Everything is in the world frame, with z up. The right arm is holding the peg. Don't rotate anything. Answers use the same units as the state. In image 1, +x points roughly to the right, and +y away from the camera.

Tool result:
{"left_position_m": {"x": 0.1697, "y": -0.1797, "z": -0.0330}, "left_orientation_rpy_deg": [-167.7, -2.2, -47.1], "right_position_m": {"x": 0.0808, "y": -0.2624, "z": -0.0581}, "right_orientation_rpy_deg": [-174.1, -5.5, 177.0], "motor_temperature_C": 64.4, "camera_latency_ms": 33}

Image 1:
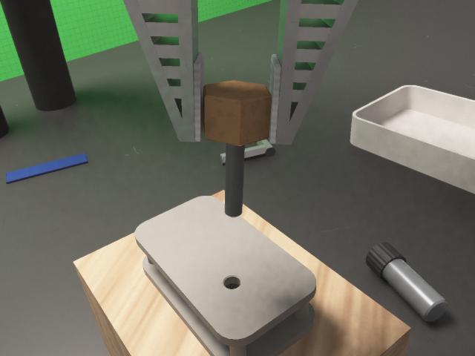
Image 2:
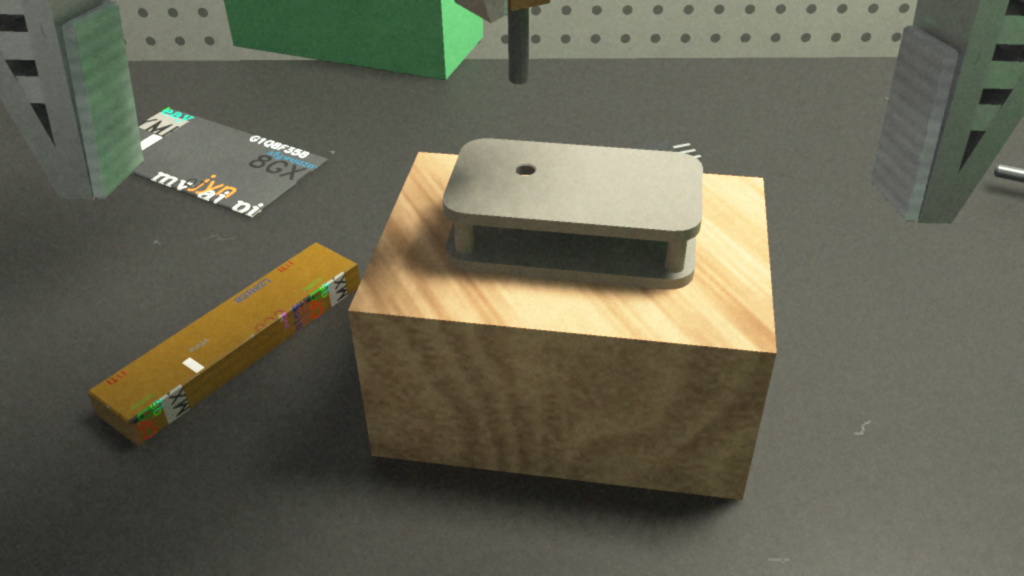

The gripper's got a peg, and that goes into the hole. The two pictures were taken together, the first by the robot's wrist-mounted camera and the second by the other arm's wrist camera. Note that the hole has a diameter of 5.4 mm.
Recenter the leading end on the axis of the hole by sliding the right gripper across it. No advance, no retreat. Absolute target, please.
{"x": 0.0784, "y": -0.2625, "z": -0.0581}
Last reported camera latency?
33 ms
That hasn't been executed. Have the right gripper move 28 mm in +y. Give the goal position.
{"x": 0.0808, "y": -0.2344, "z": -0.0581}
